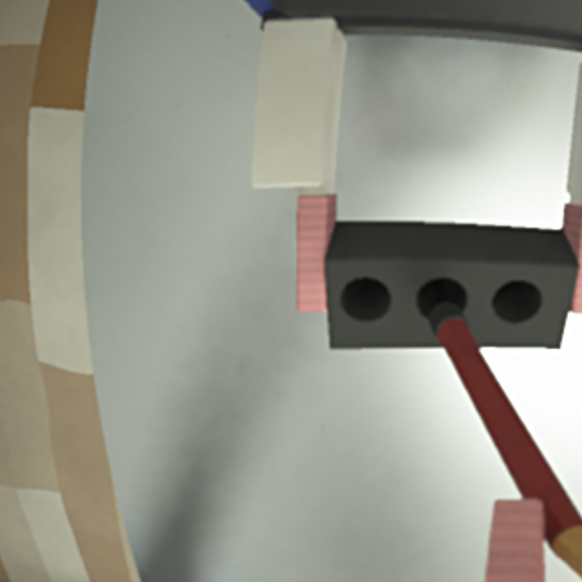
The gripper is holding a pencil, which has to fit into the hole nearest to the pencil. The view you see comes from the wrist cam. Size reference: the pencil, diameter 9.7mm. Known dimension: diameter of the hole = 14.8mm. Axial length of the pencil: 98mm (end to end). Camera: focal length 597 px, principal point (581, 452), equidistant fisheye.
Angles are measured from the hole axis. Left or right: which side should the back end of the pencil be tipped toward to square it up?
Left

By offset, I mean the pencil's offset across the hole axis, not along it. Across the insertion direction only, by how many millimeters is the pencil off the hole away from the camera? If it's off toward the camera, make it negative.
+3.5 mm

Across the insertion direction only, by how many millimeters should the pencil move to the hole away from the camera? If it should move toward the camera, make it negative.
-3.5 mm

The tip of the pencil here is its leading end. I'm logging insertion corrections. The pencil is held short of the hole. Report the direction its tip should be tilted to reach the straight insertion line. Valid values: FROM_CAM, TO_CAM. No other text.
TO_CAM

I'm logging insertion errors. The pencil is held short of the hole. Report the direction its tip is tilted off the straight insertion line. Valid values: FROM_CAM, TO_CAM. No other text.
FROM_CAM

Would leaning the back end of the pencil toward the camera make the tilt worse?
Yes
